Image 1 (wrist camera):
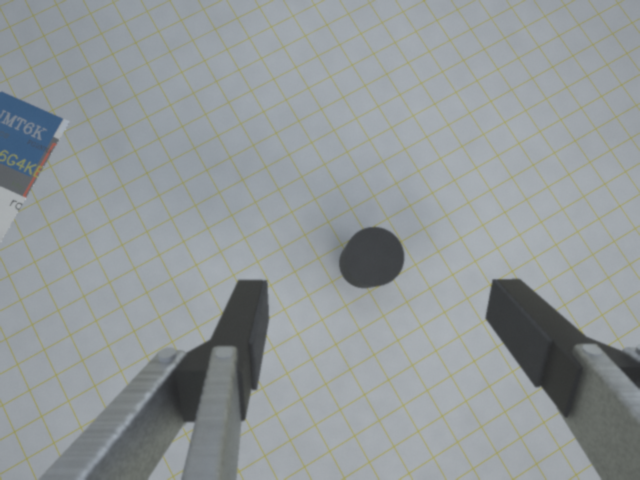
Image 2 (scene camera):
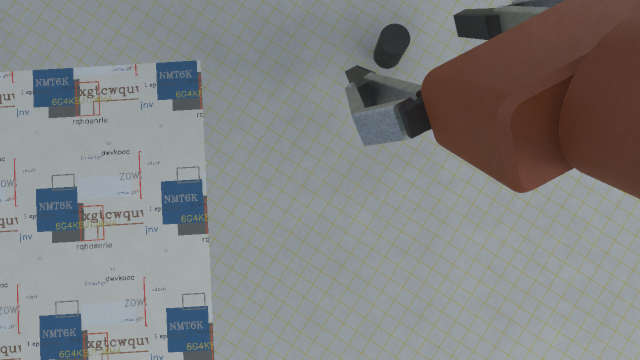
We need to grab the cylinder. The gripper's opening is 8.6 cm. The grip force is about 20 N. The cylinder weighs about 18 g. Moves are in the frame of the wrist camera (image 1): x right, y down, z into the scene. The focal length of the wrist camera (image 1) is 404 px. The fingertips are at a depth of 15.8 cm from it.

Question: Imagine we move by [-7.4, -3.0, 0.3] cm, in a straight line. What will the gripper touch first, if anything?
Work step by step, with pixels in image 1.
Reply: Path of the gripper's tip: [379, 299] to [192, 222]
Height above the table: 5.4 cm to 5.4 cm
Nothing is in the way.
Answer: Nothing

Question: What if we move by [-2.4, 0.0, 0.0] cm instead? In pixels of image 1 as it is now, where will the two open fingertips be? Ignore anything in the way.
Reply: [205, 299] and [426, 298]

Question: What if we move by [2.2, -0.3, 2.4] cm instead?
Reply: [324, 284] and [515, 283]

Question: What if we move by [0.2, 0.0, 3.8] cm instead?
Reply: [282, 288] and [459, 287]

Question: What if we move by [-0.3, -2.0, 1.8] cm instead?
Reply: [267, 247] and [465, 246]

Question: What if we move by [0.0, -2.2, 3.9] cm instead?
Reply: [278, 243] and [455, 243]
